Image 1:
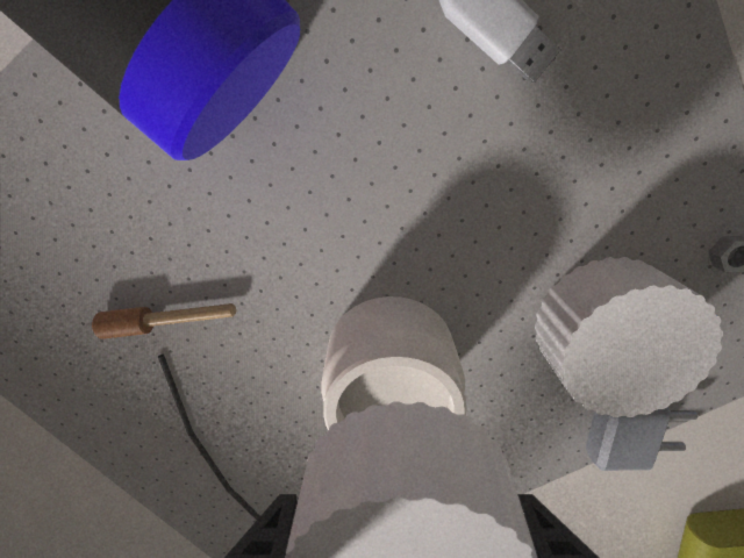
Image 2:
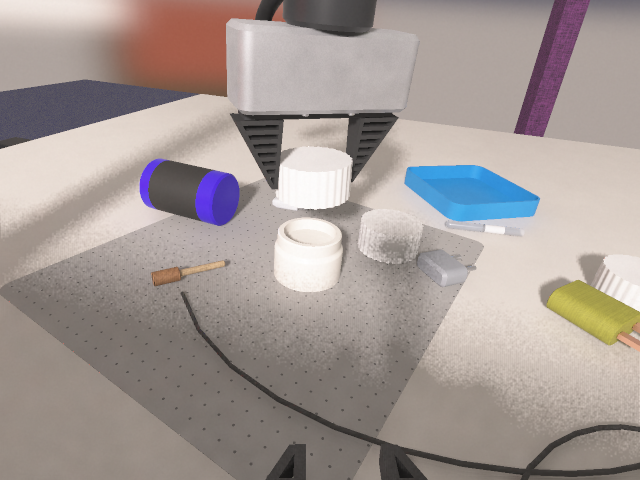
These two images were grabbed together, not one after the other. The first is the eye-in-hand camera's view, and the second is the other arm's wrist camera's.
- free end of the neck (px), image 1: (395, 415)
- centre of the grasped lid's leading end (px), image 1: (406, 481)
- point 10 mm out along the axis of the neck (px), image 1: (396, 435)
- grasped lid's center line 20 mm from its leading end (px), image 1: (408, 551)
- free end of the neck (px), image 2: (310, 231)
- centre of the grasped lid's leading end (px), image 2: (312, 192)
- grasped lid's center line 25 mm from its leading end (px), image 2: (313, 162)
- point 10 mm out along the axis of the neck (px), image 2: (310, 220)
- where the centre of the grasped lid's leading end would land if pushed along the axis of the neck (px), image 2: (310, 228)
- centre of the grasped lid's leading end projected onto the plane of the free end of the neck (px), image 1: (399, 406)
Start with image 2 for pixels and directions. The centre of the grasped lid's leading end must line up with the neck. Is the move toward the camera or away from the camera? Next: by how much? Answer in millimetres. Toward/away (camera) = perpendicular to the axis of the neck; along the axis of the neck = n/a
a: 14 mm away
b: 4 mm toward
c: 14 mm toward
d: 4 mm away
b
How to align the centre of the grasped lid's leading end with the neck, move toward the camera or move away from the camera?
toward
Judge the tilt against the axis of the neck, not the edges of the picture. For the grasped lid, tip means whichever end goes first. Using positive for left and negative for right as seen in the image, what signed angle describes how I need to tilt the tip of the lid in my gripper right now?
2°
